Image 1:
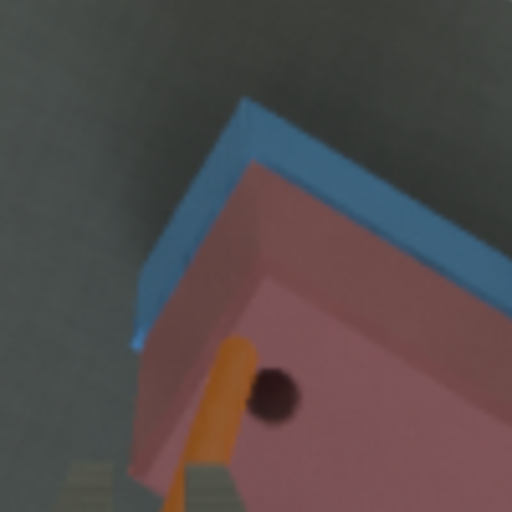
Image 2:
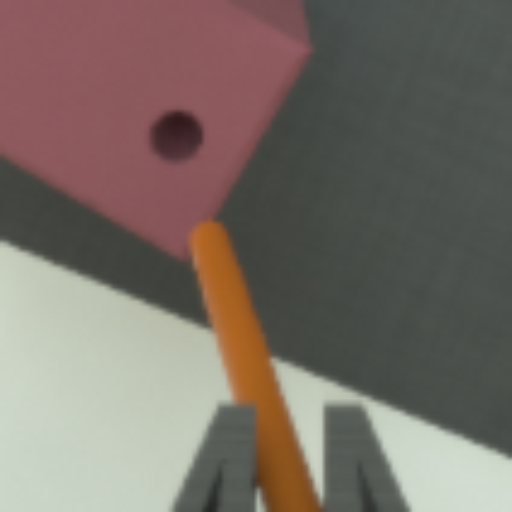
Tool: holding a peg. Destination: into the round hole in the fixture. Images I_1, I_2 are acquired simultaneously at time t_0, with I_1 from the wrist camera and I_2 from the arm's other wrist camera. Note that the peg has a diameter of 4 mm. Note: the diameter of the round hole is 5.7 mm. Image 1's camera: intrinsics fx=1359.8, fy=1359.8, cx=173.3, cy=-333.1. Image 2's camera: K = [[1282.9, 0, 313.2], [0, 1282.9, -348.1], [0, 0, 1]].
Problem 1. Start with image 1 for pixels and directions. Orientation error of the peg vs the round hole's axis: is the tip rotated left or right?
Right
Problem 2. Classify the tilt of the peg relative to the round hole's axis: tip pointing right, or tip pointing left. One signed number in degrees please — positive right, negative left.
9
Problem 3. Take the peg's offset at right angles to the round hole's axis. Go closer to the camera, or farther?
Farther.
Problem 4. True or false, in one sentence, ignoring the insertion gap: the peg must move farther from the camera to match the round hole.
True, it must move farther from the camera.
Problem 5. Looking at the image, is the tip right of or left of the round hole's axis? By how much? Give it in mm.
3.1 mm left
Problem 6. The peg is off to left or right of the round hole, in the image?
Left
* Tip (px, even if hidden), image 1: (238, 354)
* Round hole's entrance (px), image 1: (271, 396)
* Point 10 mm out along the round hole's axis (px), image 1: (276, 448)
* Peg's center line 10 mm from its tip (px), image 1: (223, 402)
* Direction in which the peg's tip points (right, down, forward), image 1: [0.19, 0.05, 0.98]
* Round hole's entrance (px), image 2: (176, 138)
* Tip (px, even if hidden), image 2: (207, 237)
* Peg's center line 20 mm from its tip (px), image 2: (238, 334)
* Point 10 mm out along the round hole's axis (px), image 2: (172, 172)
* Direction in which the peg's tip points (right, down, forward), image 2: [-0.22, 0.01, 0.98]
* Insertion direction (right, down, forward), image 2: [-0.06, 0.03, 1.00]
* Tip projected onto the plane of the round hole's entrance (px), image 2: (209, 208)
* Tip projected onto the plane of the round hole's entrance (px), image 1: (236, 320)
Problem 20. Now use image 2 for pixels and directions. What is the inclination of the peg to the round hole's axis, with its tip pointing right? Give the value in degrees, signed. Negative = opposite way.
-9
